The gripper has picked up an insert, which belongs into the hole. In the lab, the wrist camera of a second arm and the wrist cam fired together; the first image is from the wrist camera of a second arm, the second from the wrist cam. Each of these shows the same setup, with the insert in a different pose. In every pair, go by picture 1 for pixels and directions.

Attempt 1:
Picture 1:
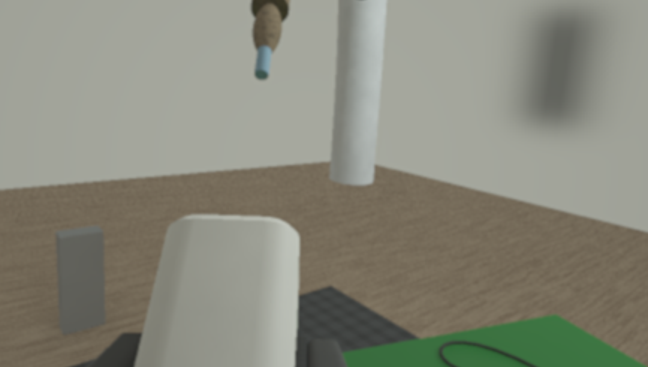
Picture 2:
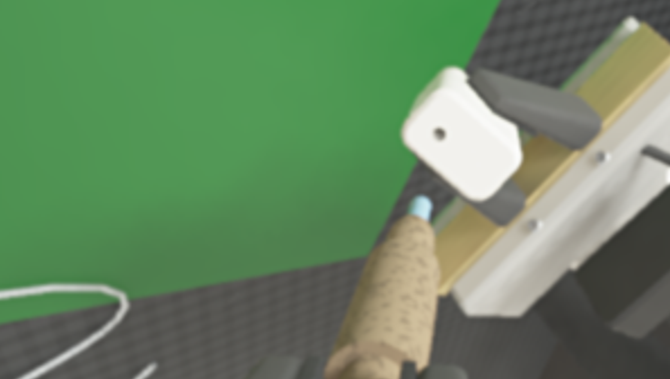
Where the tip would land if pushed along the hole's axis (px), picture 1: (236, 272)

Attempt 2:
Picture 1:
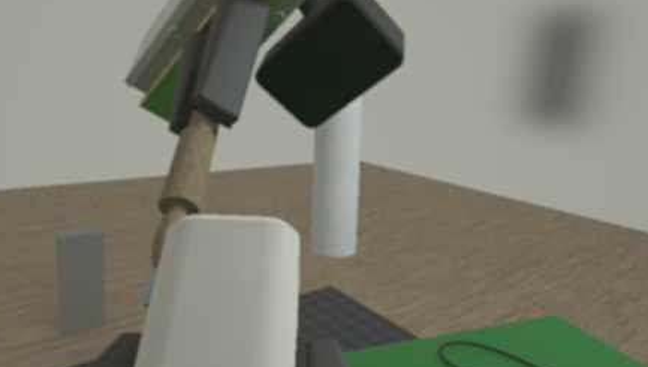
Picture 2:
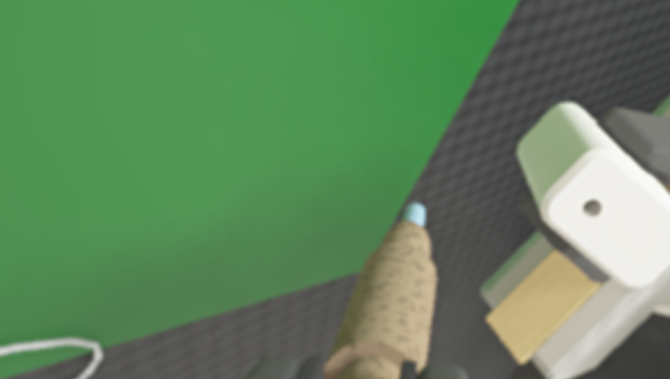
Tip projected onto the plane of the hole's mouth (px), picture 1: (149, 316)
